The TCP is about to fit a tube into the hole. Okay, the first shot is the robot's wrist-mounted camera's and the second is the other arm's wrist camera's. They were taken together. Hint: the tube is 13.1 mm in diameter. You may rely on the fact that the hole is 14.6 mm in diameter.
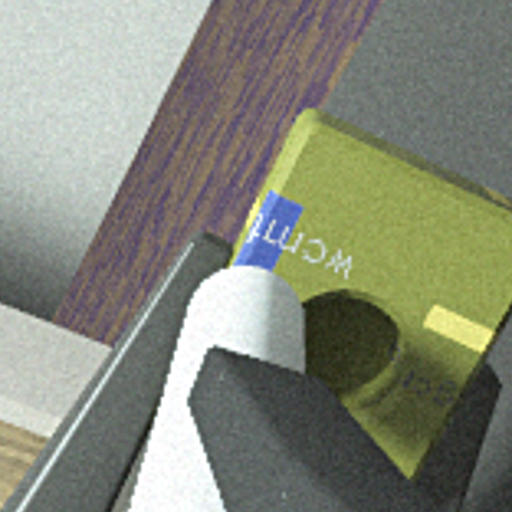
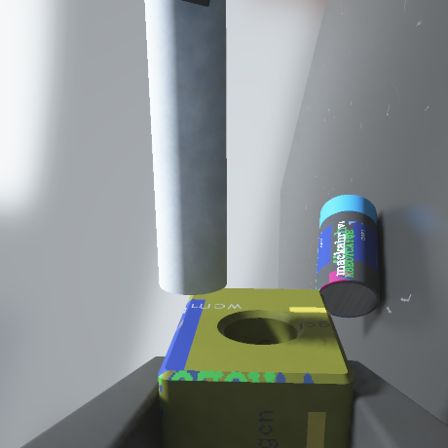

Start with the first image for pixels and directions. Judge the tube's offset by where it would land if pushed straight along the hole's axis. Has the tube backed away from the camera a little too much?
No

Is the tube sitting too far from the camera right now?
No

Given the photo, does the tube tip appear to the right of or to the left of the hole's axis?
left

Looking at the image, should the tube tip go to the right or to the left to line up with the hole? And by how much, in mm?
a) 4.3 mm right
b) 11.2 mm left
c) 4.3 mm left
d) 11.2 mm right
d
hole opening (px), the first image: (344, 359)
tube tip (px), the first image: (245, 322)
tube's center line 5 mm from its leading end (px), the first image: (243, 335)
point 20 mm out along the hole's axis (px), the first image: (351, 415)
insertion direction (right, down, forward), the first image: [0.13, -0.29, 0.95]
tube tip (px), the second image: (193, 282)
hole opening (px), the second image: (260, 325)
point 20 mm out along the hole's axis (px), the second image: (262, 226)
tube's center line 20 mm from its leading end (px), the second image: (190, 179)
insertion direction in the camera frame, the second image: [-0.01, 0.96, 0.29]
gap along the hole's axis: 8.3 mm
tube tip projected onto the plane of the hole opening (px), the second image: (194, 322)
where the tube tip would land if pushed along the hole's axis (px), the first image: (247, 303)
